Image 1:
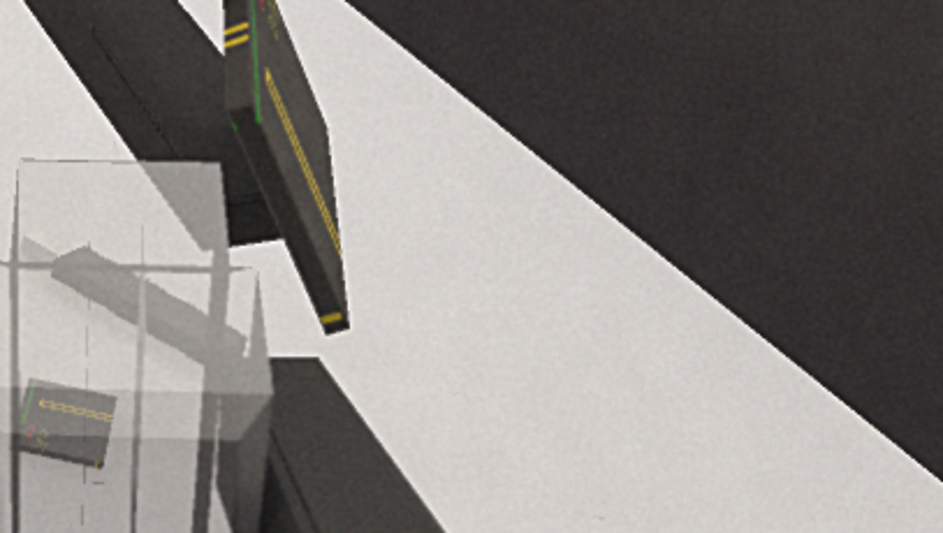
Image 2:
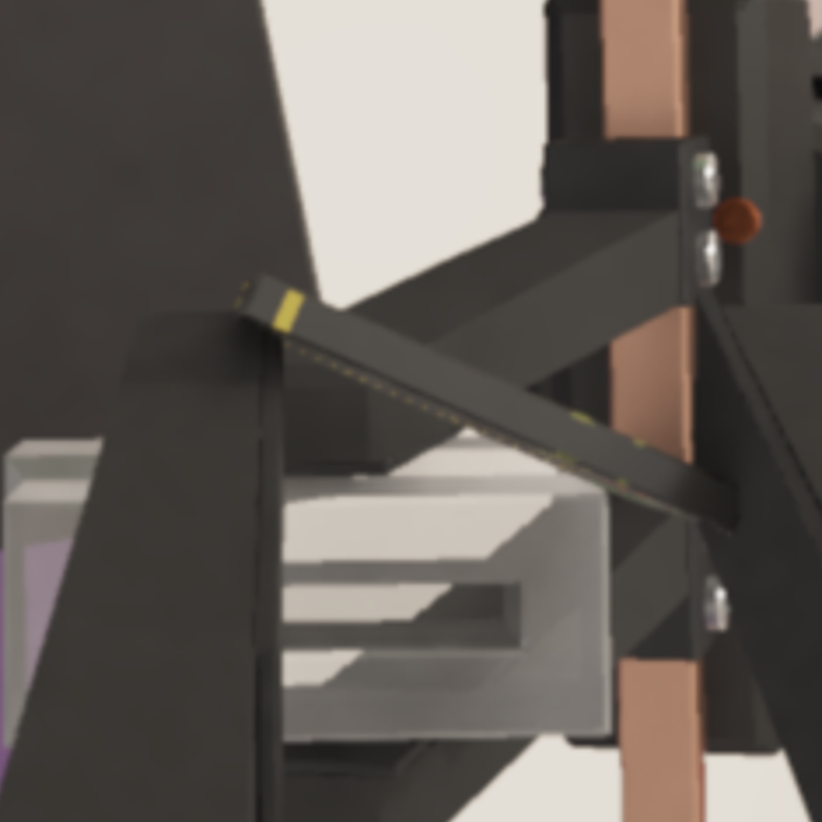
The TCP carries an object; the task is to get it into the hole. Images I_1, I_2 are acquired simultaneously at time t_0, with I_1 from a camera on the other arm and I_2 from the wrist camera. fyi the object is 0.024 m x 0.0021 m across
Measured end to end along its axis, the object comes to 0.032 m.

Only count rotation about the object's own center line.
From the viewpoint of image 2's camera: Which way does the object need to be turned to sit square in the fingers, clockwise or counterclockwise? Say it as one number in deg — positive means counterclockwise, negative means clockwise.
24.4
